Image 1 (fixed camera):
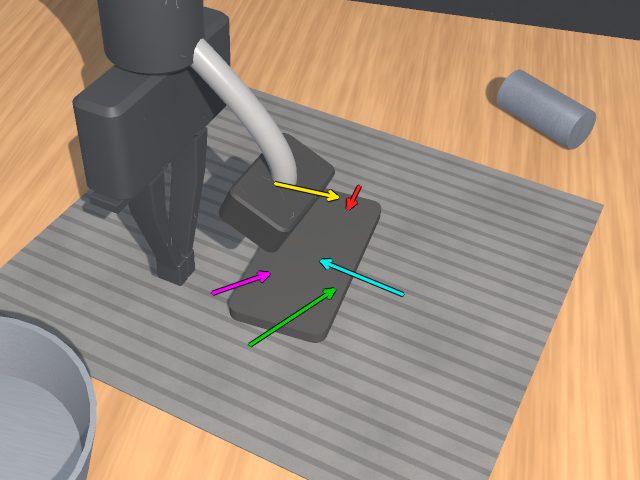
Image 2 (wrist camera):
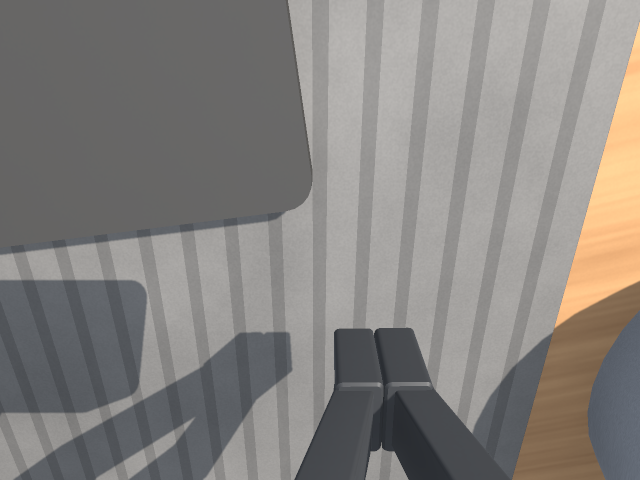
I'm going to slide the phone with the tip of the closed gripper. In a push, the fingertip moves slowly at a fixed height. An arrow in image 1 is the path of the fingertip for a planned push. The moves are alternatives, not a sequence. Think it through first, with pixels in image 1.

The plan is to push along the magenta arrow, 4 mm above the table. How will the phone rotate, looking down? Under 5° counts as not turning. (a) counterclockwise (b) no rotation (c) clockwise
Center of mass: (309, 256)
Path: (213, 293) to (267, 274)
Looking along the push, its line passes 3 mm right of the center of mass.
The fingertip meets that side 47° from head-on, so it slides along it, and the force ends up right of the center of mass.
That turns it counterclockwise.
Answer: a

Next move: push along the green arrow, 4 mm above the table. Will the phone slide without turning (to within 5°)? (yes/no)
Center of mass: (309, 256)
Path: (250, 344) to (333, 290)
Looking along the push, its line passes 34 mm right of the center of mass.
Pushing on the right turns it counterclockwise.
Answer: no
